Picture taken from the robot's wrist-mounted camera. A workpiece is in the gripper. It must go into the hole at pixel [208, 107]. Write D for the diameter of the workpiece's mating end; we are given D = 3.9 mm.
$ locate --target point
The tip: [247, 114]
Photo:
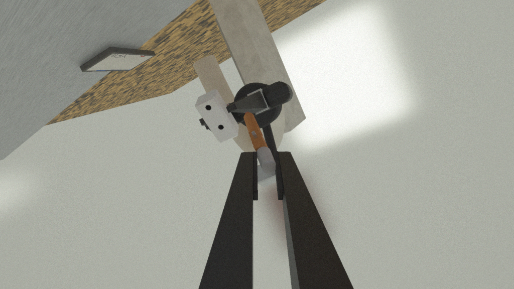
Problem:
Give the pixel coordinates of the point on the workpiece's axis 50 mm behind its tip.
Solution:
[259, 143]
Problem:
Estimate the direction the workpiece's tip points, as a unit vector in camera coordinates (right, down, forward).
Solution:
[-0.16, -0.43, 0.89]
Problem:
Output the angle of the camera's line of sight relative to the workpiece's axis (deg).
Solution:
21°
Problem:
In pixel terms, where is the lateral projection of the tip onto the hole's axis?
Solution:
[204, 121]
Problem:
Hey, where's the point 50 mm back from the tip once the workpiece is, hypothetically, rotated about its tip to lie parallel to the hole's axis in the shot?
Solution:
[245, 153]
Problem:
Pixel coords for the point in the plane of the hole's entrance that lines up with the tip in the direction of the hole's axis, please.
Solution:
[248, 100]
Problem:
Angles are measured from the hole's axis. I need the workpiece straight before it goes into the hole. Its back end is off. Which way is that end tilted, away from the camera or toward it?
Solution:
Toward the camera.
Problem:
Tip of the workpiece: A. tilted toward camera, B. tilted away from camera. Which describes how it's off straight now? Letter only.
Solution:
B
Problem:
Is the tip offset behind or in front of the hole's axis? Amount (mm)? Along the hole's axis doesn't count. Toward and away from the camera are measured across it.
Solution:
In front, 12.6 mm
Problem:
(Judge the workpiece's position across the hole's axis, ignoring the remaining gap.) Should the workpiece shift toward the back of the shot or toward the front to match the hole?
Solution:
Toward the back
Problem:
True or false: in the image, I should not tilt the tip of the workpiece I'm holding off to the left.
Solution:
True
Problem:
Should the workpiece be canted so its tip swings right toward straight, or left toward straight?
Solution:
Right
